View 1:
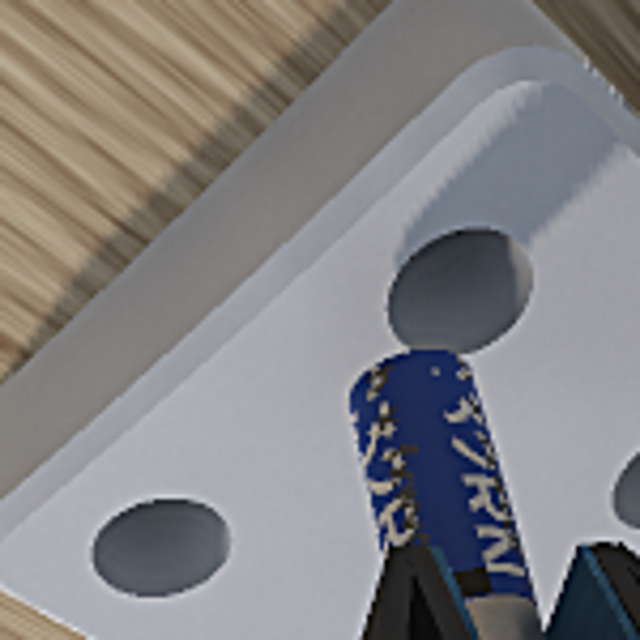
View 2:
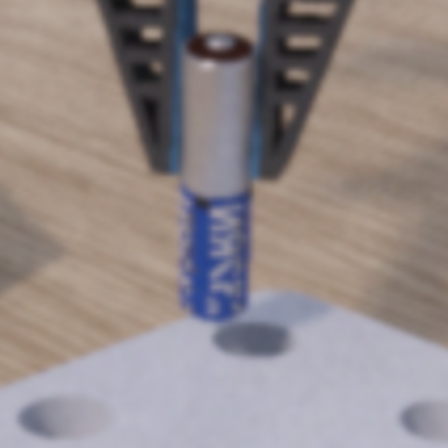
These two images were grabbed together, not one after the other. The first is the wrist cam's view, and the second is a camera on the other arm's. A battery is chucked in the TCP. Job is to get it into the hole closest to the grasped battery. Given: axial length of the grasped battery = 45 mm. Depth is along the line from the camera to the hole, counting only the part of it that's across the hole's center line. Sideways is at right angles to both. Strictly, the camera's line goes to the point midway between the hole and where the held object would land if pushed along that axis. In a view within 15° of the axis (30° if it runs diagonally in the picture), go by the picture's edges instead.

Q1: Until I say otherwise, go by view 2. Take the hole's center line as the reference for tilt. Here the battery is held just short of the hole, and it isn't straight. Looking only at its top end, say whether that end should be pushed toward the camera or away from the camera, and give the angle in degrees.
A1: Away from the camera, 14°
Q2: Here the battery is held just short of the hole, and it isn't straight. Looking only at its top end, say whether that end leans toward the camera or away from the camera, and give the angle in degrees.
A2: Toward the camera, 14°
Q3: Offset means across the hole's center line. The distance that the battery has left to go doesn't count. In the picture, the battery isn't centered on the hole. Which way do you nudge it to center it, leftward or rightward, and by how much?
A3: Rightward, 6.4 mm
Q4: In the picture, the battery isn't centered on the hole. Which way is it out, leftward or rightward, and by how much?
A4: Leftward, 6.4 mm
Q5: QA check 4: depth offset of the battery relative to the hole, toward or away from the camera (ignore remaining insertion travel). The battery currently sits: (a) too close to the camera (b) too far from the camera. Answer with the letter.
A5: a
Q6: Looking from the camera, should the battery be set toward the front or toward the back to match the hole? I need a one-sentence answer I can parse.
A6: It should be set toward the back.
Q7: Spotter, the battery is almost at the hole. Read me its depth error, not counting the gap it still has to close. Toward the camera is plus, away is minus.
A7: +3.2 mm
